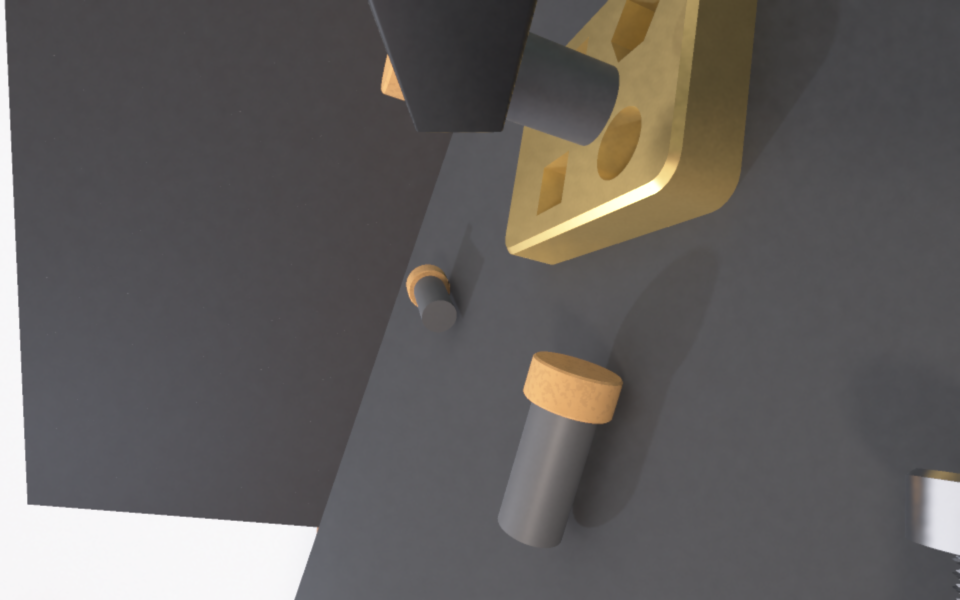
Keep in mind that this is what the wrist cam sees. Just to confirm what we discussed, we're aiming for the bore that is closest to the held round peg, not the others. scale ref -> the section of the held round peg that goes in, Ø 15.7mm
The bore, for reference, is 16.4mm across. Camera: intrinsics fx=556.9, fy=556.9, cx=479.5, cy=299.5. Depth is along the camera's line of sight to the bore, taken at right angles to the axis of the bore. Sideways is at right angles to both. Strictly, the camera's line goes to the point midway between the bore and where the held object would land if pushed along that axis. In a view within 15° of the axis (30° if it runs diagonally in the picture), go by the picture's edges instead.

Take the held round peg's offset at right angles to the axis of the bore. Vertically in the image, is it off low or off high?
High
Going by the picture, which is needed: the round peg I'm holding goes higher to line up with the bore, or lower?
lower
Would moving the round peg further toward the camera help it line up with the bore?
No
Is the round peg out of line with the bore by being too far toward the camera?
Yes
